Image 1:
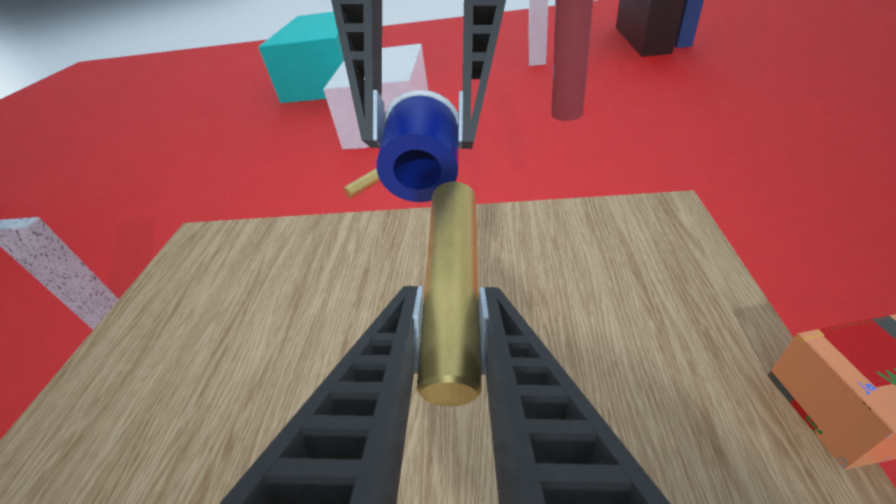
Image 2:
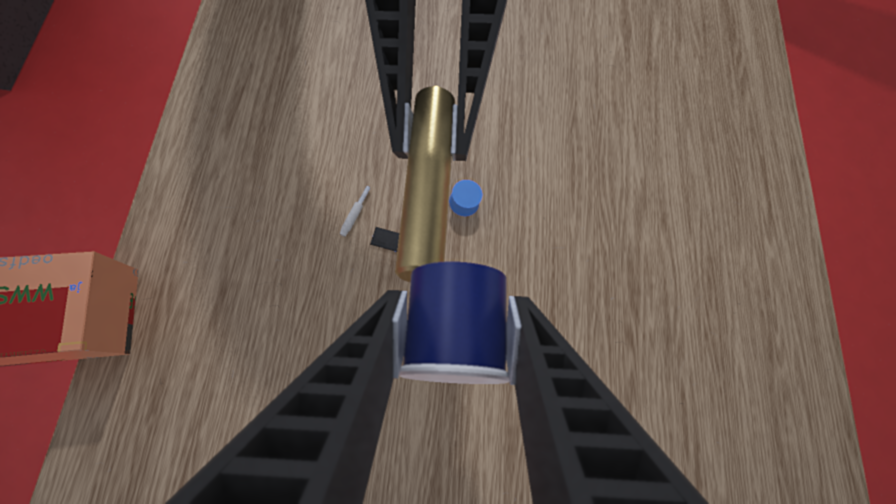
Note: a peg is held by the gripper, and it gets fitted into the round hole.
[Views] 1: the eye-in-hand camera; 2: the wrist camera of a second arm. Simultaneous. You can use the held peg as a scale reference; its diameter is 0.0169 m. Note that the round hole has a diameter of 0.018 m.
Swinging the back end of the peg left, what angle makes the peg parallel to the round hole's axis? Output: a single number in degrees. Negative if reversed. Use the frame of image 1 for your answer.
0
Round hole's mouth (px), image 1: (417,170)
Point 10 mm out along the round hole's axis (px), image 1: (415,186)
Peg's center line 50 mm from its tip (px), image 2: (430,156)

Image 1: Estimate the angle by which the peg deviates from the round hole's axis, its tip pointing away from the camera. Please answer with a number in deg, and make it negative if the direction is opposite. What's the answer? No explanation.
-1
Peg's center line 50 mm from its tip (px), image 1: (451,303)
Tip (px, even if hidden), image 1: (453,197)
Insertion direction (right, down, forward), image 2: [-0.05, 0.93, -0.36]

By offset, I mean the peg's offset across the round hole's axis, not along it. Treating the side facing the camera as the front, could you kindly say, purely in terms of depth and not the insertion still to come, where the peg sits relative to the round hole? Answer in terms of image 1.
Behind it
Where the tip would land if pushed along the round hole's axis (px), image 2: (418,284)
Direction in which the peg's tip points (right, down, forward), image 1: [0.03, -0.73, 0.68]
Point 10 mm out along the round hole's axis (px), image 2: (460,248)
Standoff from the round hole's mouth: 0.26 cm
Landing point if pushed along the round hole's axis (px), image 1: (453,193)
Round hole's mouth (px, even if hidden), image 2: (458,277)
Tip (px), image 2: (419,277)
